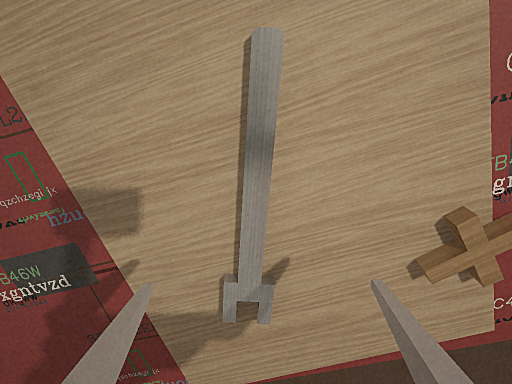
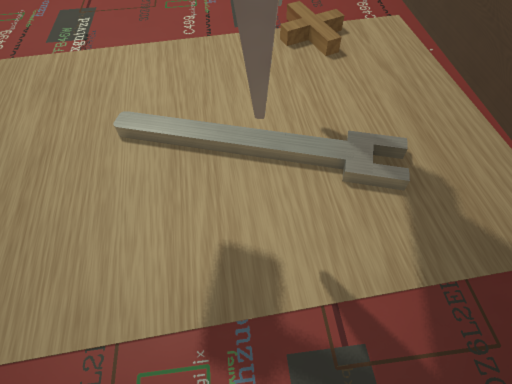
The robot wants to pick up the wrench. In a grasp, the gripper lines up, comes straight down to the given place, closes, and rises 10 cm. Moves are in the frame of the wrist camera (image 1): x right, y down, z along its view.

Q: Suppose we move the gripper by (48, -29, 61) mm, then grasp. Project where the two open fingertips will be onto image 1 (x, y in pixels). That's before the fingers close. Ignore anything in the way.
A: (254, 215) and (406, 212)

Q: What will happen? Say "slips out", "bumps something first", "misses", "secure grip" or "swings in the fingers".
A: bumps something first
